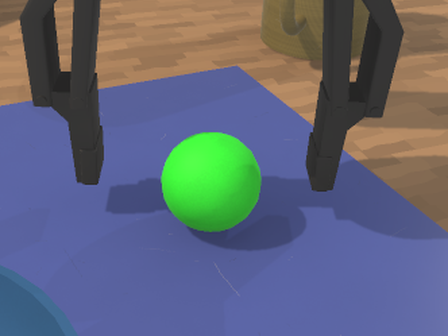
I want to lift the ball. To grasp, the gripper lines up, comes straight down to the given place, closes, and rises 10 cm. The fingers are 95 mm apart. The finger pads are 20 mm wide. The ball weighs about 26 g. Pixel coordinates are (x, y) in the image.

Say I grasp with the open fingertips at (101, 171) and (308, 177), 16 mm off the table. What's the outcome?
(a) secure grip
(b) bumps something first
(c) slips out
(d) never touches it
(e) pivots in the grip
a
